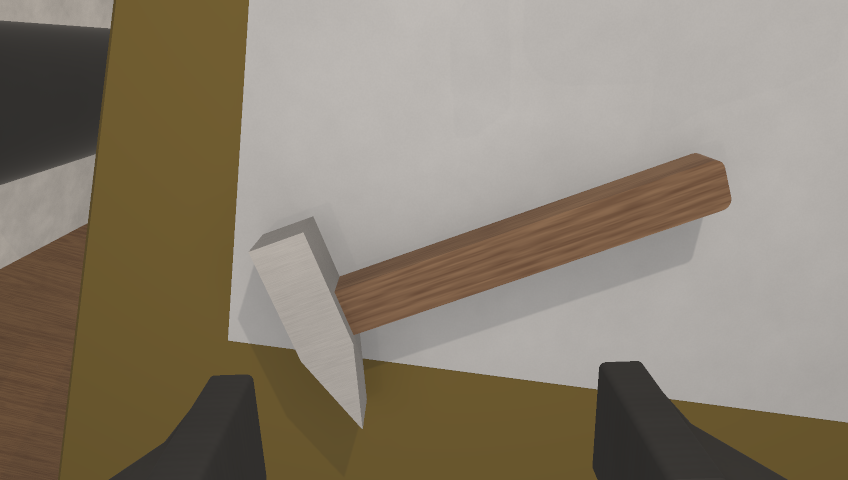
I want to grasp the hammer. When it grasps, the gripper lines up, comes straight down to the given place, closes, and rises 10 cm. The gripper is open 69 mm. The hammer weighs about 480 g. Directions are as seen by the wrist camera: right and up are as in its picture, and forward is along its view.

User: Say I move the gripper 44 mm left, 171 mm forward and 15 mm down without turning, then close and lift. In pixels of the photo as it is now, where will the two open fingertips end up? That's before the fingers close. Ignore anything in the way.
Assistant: (266, 349) and (405, 345)

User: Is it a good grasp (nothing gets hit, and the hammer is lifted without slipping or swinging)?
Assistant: Yes

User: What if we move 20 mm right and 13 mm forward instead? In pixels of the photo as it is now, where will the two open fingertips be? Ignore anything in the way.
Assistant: (364, 411) and (666, 400)

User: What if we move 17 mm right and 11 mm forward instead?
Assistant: (347, 413) and (654, 403)

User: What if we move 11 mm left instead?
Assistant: (207, 429) and (541, 417)

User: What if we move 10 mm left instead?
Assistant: (213, 429) and (547, 417)

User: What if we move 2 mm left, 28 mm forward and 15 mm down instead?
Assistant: (282, 454) and (554, 444)

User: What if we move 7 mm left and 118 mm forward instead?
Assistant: (324, 335) and (494, 330)

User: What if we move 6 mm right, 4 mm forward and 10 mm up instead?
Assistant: (295, 376) and (618, 365)
